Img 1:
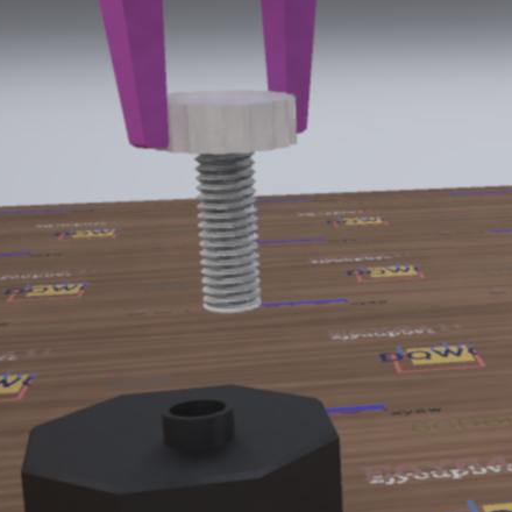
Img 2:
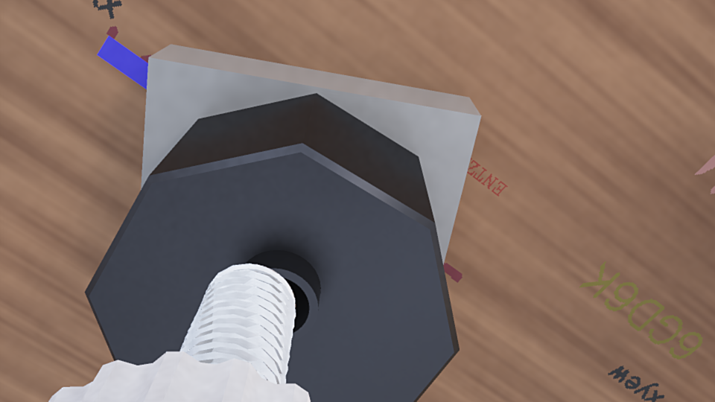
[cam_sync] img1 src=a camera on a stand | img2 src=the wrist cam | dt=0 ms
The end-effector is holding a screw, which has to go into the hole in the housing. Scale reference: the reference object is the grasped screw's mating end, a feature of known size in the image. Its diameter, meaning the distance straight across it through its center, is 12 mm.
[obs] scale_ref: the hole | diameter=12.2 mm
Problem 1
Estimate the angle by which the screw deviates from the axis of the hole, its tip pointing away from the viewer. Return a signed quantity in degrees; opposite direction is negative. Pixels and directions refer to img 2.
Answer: 2
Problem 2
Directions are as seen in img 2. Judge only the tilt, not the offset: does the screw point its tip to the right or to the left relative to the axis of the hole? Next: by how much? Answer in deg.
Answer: 0 deg
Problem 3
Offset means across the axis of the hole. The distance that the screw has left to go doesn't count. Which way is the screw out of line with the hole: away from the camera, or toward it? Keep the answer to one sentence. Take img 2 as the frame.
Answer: It is out of line toward the camera.
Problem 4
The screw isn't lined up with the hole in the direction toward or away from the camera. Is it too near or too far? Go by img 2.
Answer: Too near
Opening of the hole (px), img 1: (197, 408)
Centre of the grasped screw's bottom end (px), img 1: (232, 306)
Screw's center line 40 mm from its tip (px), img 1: (222, 110)
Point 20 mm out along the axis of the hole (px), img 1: (191, 319)
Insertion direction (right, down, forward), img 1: [0.01, 0.98, 0.21]
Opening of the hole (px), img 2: (274, 307)
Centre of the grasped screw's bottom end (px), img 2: (250, 303)
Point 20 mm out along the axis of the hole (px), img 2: (257, 379)
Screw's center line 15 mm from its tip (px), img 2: (231, 370)
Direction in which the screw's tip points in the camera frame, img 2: [-0.01, -0.34, 0.94]
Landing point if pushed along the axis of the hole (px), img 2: (274, 223)
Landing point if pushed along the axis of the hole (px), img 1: (239, 423)
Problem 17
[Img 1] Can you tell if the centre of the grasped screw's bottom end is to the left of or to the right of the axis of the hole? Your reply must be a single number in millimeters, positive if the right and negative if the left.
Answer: 8.6
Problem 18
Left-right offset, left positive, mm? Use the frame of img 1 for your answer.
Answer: -8.6 mm
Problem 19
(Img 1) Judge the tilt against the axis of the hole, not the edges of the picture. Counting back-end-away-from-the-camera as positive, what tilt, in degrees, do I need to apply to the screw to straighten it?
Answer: 2 degrees
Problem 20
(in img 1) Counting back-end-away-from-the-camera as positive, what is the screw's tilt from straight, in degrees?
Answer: -2 degrees
